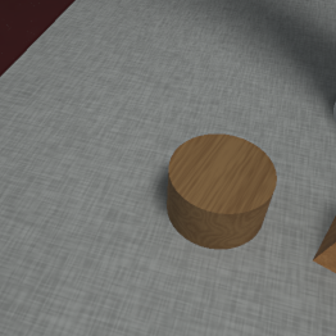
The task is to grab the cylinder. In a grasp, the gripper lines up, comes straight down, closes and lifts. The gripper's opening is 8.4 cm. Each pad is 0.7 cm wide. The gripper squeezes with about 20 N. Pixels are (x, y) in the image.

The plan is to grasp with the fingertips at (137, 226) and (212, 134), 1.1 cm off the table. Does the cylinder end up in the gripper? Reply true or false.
false
